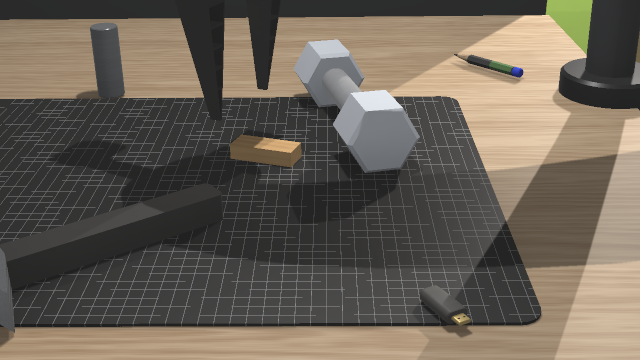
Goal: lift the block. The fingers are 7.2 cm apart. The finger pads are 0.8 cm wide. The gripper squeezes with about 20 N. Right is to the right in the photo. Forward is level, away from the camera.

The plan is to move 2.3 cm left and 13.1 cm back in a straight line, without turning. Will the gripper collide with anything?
No
